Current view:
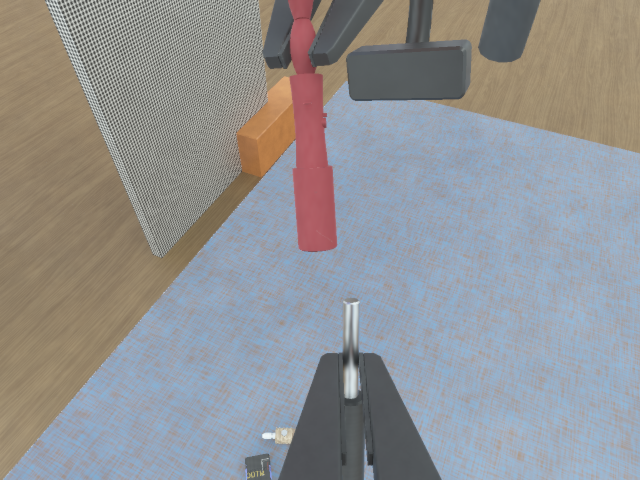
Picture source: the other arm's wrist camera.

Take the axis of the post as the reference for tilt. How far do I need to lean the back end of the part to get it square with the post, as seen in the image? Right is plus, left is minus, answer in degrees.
4°
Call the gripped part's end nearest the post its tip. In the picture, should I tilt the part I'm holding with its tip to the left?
Yes
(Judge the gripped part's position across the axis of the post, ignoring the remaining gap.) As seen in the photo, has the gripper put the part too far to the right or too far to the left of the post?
It has put it too far to the left.
